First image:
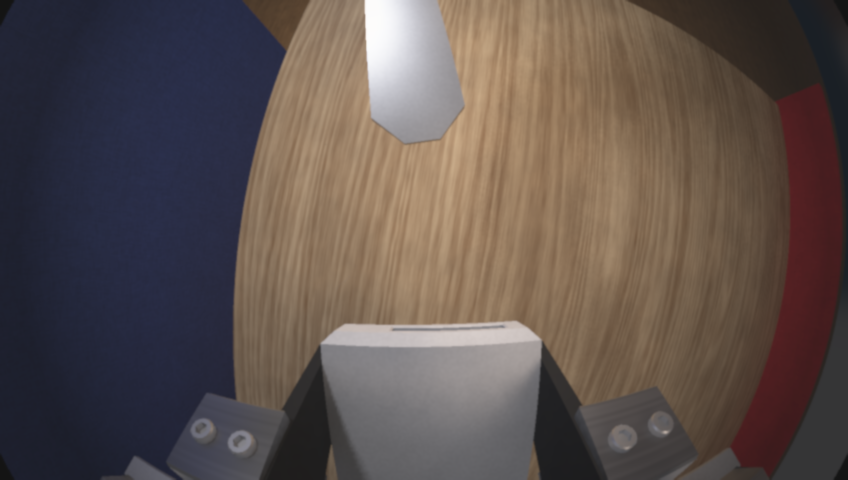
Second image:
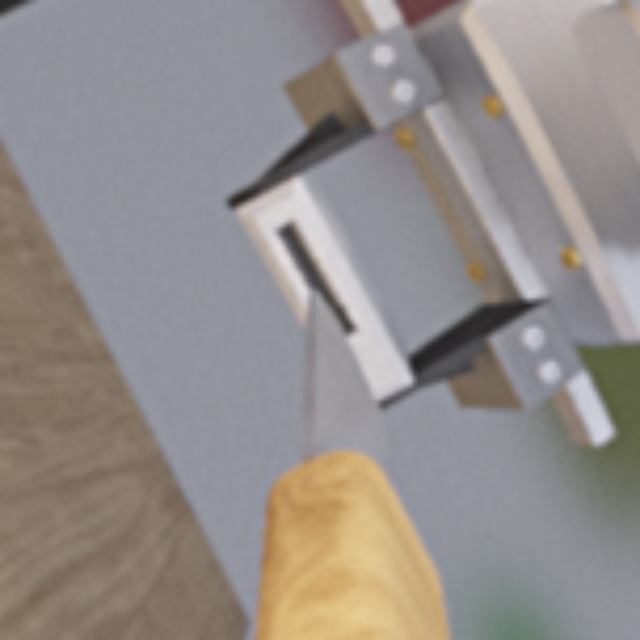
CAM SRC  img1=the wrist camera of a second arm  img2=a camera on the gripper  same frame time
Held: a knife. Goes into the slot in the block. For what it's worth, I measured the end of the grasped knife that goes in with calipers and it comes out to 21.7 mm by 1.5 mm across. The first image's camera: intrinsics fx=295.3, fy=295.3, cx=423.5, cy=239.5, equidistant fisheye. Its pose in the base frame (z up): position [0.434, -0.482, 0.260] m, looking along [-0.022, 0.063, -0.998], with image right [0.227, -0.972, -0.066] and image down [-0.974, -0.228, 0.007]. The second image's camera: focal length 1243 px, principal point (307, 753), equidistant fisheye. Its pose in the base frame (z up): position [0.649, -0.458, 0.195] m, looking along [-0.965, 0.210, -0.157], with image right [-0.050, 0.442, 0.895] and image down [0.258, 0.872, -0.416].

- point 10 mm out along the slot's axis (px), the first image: (448, 282)
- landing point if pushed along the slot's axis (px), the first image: (425, 331)
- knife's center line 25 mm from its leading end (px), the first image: (410, 59)
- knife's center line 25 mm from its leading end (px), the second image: (347, 394)
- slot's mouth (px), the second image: (316, 280)
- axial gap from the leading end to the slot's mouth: 40.5 mm
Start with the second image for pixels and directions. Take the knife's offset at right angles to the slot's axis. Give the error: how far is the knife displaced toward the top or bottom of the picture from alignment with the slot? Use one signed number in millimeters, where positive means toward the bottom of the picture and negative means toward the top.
+2.8 mm
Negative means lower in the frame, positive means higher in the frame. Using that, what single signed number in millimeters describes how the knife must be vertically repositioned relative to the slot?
+2.8 mm
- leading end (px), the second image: (344, 337)
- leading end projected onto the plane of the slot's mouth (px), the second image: (344, 295)
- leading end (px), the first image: (422, 141)
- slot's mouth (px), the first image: (448, 328)
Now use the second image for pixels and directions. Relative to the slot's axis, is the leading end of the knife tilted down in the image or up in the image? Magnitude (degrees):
6.9° up
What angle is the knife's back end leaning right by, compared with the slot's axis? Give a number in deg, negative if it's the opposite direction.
1.0
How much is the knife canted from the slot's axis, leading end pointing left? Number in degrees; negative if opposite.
1.0
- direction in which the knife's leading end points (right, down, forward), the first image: [0.13, 0.98, -0.14]
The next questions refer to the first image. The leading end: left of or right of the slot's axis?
left
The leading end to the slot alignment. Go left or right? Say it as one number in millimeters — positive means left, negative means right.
-4.8
